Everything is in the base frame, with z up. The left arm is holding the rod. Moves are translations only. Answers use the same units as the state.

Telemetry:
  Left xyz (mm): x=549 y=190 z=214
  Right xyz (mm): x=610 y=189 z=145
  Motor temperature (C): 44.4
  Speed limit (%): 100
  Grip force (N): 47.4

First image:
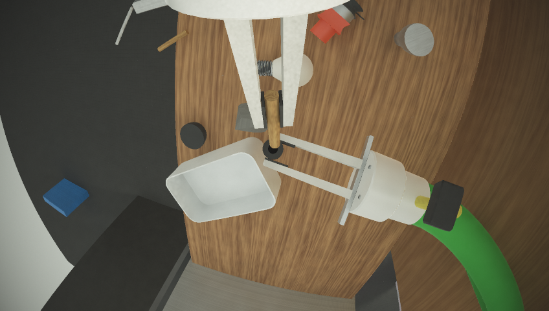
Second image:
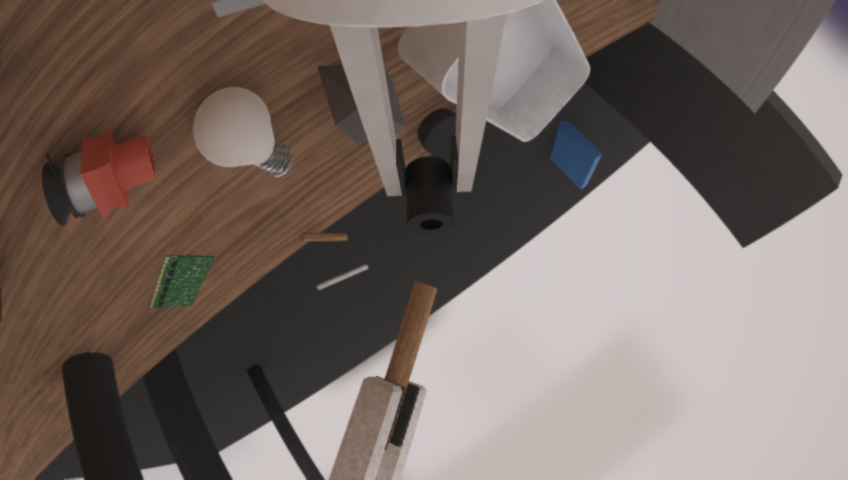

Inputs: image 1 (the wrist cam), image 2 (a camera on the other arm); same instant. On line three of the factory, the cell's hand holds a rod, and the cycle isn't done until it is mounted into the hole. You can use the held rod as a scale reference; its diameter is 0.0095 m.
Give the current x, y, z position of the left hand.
x=549 y=190 z=214
